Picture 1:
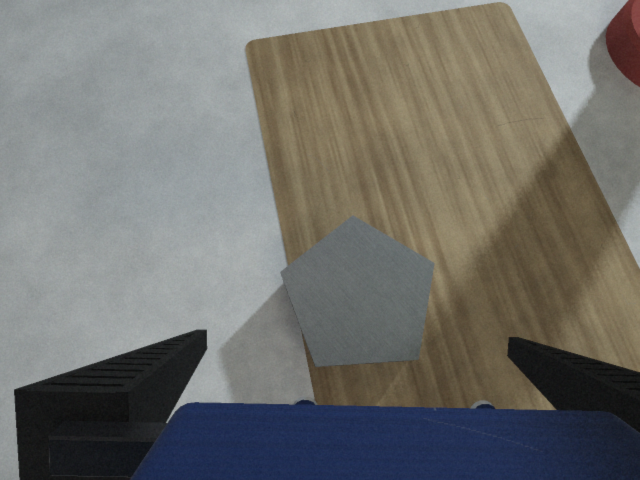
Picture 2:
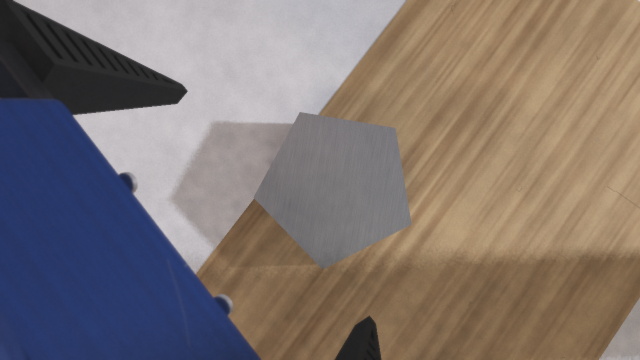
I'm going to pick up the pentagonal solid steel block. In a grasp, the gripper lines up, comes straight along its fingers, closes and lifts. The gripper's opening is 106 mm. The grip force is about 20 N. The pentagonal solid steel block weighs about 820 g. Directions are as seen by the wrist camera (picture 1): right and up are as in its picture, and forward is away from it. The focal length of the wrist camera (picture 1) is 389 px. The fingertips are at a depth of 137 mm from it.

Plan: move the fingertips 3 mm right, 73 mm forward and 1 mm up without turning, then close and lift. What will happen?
It's held firmly, and lifts cleanly.

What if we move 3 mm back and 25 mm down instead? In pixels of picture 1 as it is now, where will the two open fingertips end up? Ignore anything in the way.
[204, 414] and [511, 421]

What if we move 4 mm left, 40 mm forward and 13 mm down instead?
[223, 344] and [456, 350]

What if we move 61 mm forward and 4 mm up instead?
[241, 300] and [449, 305]

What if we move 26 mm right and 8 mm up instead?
[281, 316] and [581, 323]
